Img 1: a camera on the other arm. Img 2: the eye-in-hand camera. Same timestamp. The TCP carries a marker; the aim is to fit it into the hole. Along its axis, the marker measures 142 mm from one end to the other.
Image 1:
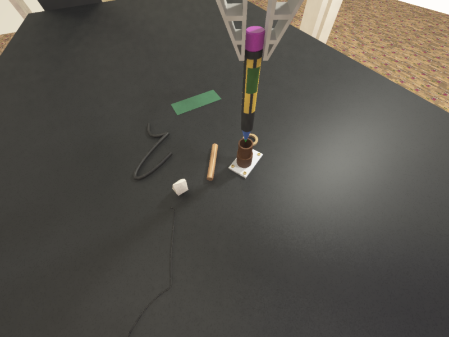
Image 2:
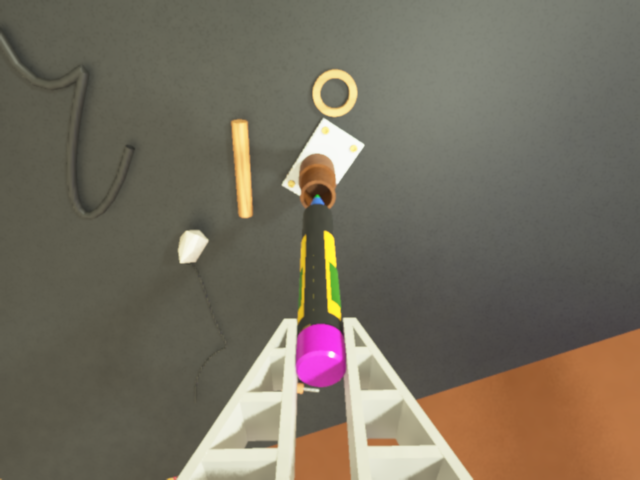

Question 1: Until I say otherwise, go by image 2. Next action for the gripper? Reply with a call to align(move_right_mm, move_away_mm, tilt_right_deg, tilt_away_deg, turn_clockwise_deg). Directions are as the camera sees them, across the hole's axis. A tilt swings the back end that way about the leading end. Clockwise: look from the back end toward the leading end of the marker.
align(0.4, 1.5, 0, 0, 0)
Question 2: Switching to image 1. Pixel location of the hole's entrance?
(245, 143)
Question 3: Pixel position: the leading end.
(245, 141)
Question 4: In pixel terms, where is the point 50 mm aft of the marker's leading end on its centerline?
(247, 115)
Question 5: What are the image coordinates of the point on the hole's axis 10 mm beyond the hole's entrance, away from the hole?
(246, 138)
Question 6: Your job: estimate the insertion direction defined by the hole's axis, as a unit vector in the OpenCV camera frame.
[0.03, 0.55, 0.83]
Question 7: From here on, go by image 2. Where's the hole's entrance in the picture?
(317, 197)
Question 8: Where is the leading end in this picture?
(317, 196)
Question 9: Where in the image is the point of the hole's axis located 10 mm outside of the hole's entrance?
(318, 203)
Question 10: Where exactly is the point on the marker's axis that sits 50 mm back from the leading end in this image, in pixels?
(318, 234)
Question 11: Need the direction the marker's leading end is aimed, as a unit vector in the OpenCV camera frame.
[-0.01, -0.50, 0.86]
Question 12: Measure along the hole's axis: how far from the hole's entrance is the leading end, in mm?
2 mm
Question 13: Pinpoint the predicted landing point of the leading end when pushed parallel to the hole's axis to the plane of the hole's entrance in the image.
(317, 194)
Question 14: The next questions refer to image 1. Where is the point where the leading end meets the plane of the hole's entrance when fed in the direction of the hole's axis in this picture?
(245, 142)
